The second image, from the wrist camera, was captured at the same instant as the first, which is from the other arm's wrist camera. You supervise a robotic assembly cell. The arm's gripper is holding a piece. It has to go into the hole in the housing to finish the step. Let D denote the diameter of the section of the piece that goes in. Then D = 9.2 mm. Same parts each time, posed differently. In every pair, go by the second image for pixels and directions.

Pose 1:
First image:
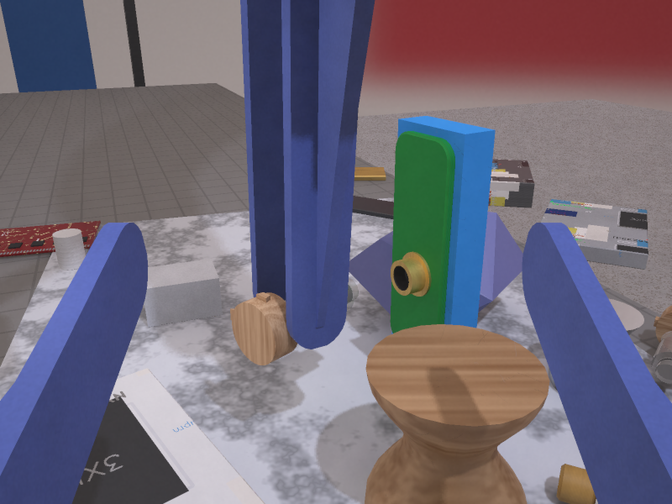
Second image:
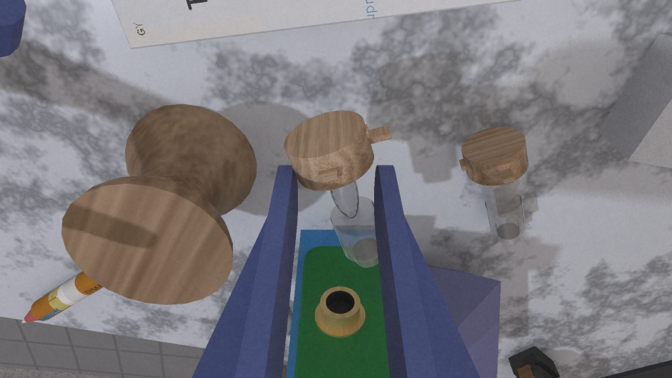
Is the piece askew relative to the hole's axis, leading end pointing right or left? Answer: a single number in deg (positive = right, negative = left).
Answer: 17
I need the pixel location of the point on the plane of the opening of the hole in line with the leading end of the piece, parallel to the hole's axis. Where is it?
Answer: (366, 292)
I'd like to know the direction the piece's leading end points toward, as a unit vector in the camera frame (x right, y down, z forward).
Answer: [0.29, 0.76, 0.59]

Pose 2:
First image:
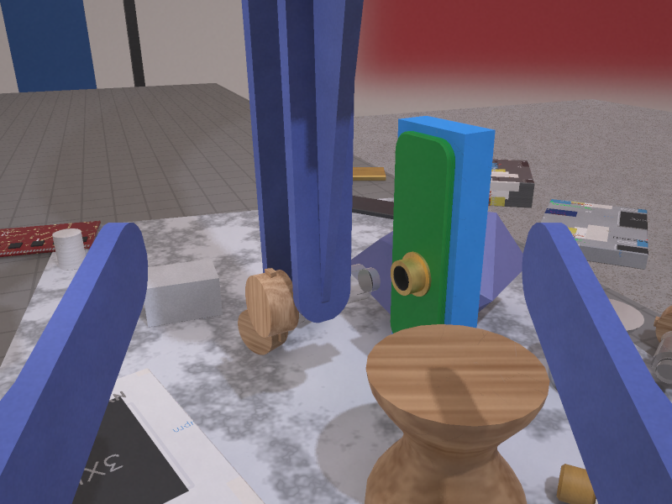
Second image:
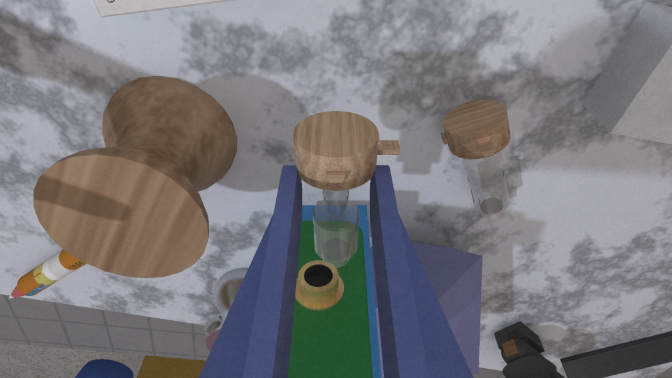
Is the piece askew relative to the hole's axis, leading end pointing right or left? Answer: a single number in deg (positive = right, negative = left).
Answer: 0
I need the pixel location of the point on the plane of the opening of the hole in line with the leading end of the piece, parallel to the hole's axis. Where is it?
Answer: (335, 274)
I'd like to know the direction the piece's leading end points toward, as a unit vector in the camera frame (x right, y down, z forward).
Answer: [0.00, 0.76, 0.64]

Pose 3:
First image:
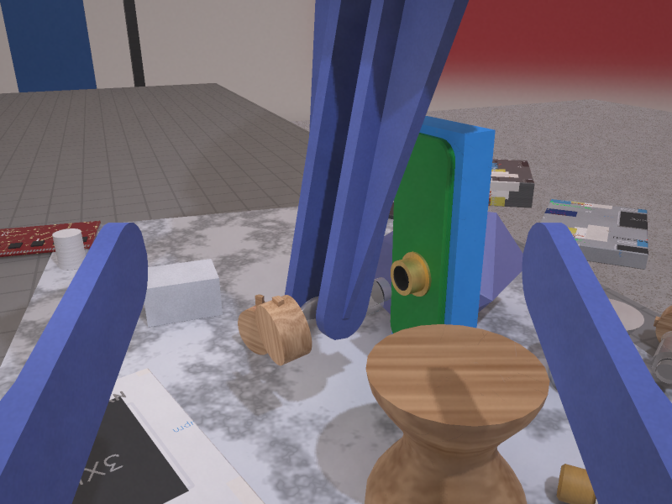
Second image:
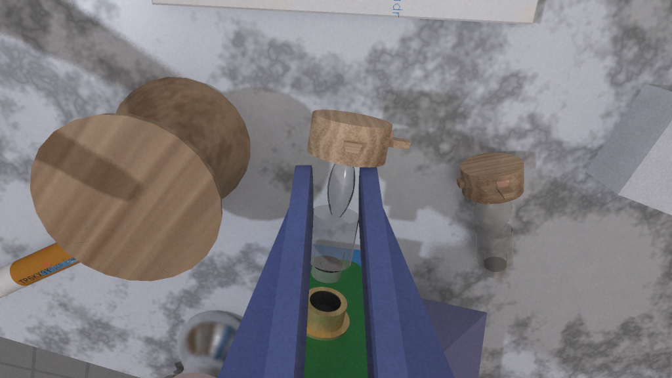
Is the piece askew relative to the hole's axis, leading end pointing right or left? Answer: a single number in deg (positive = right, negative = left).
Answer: 1
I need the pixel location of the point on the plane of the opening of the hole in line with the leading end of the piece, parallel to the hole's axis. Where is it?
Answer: (321, 297)
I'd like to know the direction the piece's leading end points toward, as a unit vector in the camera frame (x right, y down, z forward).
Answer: [-0.16, 0.94, 0.31]

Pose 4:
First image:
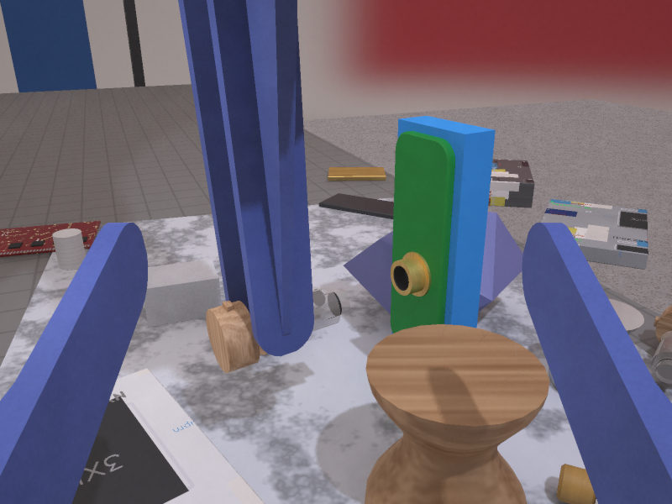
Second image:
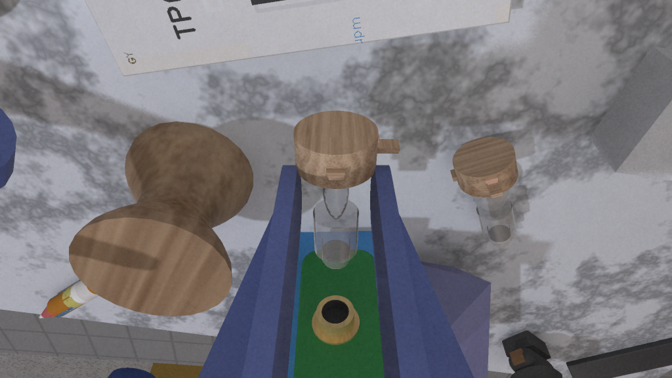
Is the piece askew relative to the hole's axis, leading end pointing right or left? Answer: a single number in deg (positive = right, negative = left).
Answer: -1
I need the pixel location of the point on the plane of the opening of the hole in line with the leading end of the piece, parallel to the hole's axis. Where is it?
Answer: (337, 303)
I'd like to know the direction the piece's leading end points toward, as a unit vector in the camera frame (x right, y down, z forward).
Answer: [0.00, 0.78, 0.62]
